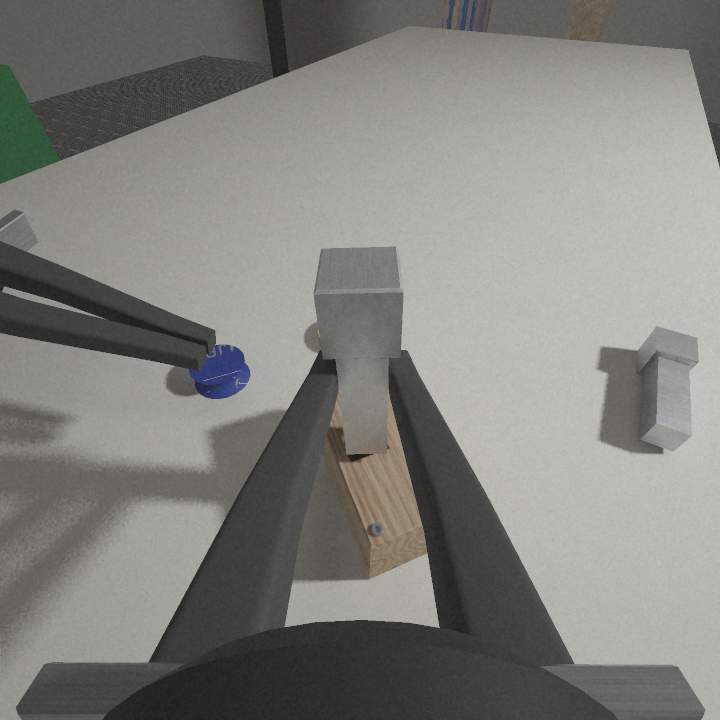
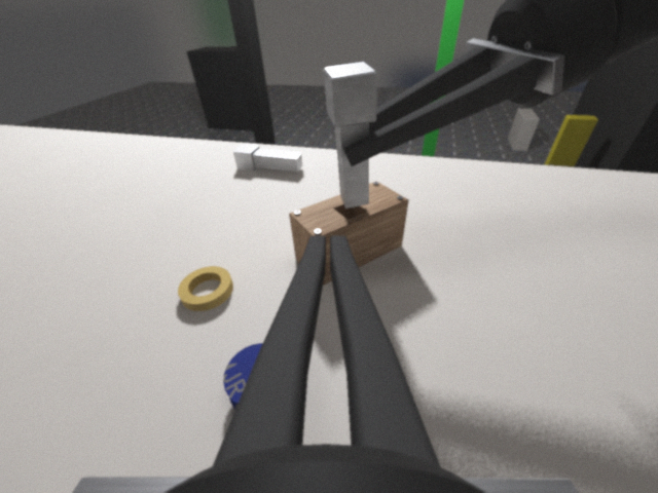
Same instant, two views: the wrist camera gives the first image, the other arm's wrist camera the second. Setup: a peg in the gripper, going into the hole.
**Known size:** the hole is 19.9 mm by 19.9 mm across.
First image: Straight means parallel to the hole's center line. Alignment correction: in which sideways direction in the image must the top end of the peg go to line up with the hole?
Right

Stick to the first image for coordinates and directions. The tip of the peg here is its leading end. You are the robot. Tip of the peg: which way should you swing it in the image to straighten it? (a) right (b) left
b

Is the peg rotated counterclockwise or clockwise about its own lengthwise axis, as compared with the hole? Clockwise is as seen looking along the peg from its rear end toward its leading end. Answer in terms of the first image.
clockwise

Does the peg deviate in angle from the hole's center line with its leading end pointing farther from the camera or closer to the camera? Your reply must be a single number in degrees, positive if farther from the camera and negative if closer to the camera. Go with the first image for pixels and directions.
-3

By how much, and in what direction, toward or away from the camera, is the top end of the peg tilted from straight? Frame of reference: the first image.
3° away from the camera

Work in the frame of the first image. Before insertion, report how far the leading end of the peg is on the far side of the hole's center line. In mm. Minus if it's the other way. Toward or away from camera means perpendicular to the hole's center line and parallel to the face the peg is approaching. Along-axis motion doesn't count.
-4

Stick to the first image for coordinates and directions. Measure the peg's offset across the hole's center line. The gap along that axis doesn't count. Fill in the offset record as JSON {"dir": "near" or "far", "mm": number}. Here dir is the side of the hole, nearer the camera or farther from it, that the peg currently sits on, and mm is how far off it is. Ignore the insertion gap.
{"dir": "near", "mm": 4}
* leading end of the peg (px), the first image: [366, 437]
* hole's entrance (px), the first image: [362, 438]
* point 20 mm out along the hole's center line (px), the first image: [362, 416]
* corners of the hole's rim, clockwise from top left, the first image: [338, 429], [372, 417], [388, 448], [351, 461]
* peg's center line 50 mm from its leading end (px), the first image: [363, 365]
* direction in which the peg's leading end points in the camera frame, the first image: [0.03, 0.71, 0.70]
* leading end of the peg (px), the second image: [354, 199]
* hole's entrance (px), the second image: [350, 209]
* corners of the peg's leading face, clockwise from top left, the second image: [340, 195], [362, 191], [369, 204], [345, 208]
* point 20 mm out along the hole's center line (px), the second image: [350, 188]
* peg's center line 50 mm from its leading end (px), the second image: [351, 141]
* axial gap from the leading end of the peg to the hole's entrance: 8 mm
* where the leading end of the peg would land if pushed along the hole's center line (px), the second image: [354, 207]
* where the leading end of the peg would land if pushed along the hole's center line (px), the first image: [366, 445]

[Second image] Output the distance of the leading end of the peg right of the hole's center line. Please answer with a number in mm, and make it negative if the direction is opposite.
+3

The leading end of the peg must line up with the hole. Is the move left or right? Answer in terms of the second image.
left

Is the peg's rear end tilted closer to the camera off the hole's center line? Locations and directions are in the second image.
yes

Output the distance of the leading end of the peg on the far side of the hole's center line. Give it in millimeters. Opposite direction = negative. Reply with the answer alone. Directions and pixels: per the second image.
+3
